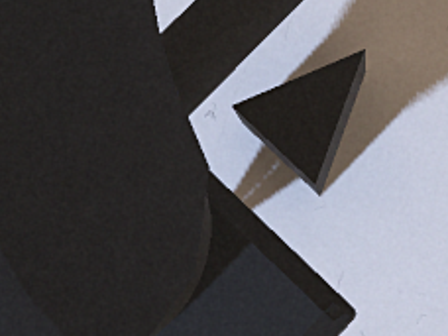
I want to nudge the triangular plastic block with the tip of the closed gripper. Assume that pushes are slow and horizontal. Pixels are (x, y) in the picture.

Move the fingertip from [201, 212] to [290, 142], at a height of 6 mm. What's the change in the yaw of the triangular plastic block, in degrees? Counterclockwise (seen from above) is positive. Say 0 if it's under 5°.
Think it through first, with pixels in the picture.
In the picture, it goes mostly right.
The center of mass is at [307, 121]. Projected to the push's height, it's at [308, 126].
The push's line passes through the center of mass.
Pushing right, through the center of mass, slides it with almost no turn.
Answer: 0
